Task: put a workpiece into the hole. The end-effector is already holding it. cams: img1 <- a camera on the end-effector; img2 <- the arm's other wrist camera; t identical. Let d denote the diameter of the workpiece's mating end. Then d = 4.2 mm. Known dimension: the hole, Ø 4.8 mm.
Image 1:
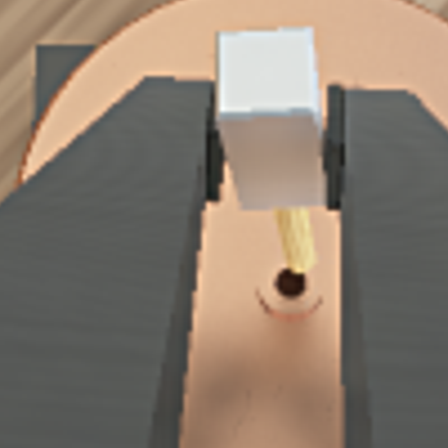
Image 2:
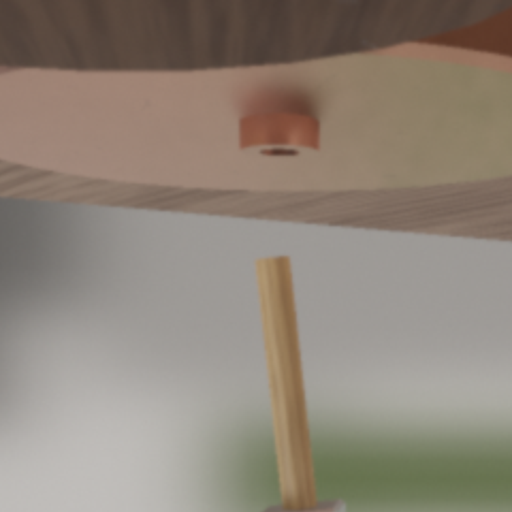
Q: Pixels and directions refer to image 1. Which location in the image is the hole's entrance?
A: (290, 283)
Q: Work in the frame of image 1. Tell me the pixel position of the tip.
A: (300, 258)
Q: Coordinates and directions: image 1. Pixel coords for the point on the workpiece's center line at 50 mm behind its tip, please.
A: (268, 92)
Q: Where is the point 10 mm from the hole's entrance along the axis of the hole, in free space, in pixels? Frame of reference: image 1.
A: (293, 260)
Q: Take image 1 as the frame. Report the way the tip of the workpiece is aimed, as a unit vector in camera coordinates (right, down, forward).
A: [0.01, 0.55, 0.83]
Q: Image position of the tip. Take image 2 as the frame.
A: (272, 258)
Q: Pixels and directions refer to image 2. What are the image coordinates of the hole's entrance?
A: (279, 152)
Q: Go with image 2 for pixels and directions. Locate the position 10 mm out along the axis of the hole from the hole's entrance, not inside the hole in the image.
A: (280, 239)
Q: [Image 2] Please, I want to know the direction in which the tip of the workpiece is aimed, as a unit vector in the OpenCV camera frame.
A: [-0.10, -0.99, -0.13]
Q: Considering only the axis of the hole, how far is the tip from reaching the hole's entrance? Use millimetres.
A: 12.3 mm
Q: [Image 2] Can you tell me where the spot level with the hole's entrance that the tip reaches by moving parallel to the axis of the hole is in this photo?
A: (271, 151)
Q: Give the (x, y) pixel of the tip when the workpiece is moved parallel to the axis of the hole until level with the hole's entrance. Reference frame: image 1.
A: (297, 285)
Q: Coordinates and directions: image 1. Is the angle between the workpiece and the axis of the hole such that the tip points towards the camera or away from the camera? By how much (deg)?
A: 0°
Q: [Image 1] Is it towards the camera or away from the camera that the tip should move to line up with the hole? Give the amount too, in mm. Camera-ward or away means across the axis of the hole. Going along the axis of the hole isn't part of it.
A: away, 0.3 mm
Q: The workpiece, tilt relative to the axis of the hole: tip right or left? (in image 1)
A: right
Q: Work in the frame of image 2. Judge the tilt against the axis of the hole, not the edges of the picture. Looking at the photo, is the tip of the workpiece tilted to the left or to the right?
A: To the left.
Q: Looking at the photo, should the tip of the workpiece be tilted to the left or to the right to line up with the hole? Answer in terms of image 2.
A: To the right.
